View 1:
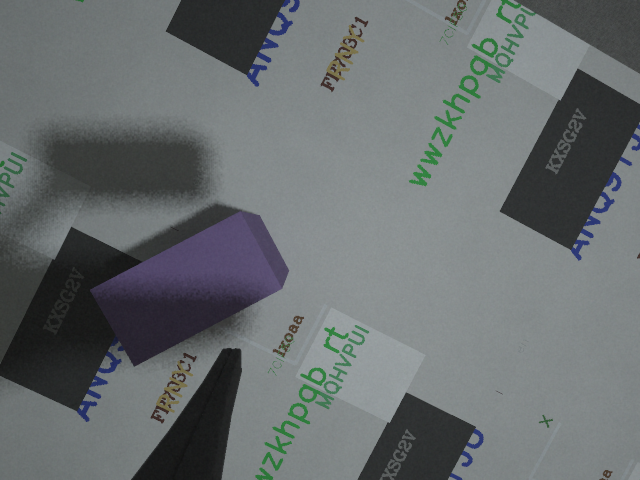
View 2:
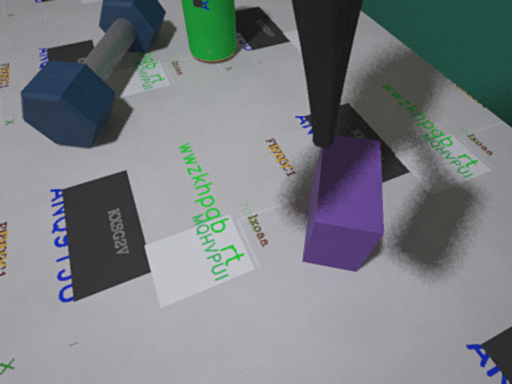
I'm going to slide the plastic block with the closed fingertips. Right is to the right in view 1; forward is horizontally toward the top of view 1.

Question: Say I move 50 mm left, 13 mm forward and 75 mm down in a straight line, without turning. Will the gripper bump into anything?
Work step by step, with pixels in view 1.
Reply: Path of the gripper's tip: (233, 357) to (165, 273)
Height above the table: 99 mm to 24 mm
After 54 mm, a finger hits the plastic block at (180, 304).
Answer: Yes
